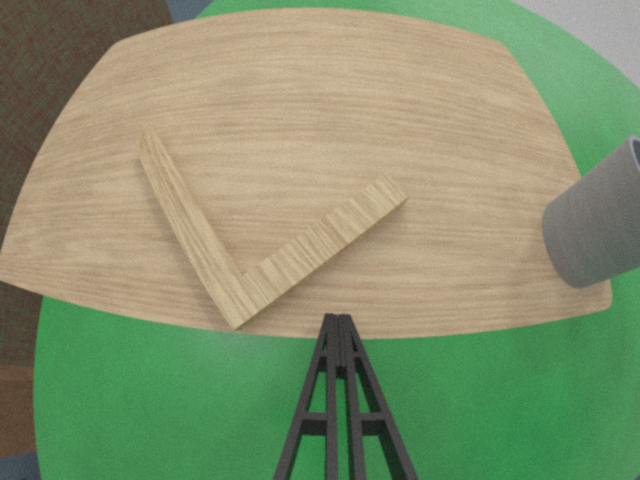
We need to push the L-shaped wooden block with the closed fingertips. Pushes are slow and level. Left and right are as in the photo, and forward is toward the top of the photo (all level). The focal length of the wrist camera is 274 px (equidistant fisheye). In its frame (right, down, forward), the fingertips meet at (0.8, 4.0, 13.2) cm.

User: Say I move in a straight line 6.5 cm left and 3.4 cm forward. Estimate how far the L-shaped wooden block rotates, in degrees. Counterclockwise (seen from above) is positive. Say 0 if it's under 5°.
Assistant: -13

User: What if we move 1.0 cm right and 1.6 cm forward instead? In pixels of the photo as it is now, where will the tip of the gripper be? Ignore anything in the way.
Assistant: (355, 288)

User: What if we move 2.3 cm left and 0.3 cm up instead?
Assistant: (289, 320)

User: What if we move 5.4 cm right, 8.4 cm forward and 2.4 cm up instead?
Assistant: (432, 157)

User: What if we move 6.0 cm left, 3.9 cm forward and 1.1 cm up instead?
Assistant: (219, 238)
